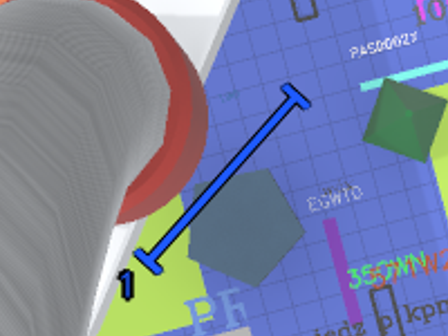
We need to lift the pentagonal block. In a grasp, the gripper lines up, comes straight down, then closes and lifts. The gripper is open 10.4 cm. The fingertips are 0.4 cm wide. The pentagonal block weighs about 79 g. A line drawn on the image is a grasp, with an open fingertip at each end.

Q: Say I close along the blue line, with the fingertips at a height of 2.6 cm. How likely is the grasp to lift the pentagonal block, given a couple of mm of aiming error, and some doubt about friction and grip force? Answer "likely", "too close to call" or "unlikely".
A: unlikely
